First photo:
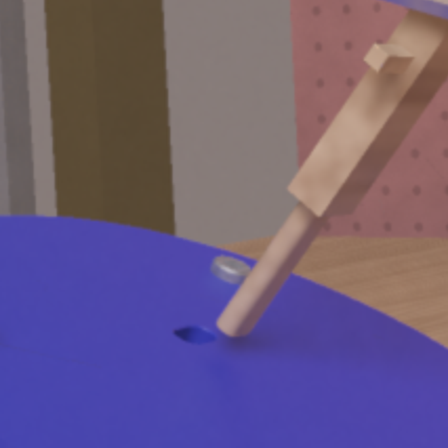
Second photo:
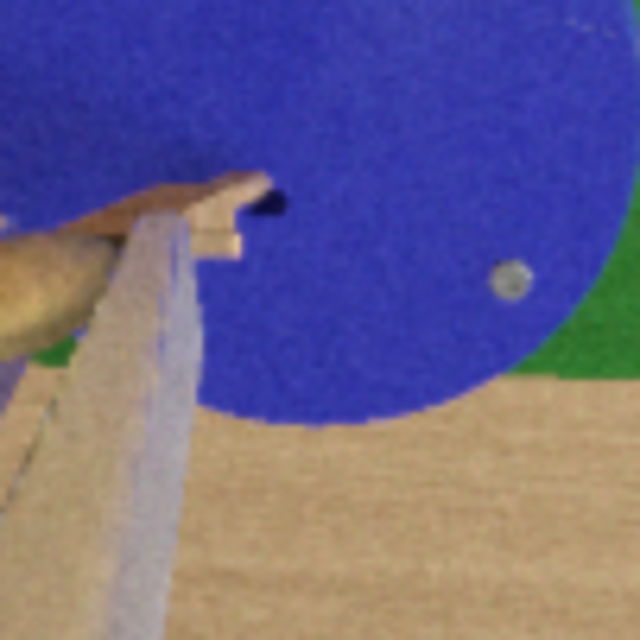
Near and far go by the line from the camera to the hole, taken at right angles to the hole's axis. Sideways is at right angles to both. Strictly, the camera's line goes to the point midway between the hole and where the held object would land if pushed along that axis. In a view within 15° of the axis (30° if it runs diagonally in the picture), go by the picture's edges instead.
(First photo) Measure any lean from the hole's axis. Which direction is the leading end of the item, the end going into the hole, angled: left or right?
left

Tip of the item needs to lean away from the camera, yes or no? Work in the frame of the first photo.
No

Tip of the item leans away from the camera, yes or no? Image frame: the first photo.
Yes

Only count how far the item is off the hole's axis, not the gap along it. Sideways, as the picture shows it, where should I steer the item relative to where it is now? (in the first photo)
Further left

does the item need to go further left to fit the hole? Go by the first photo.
yes

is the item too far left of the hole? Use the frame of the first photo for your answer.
no
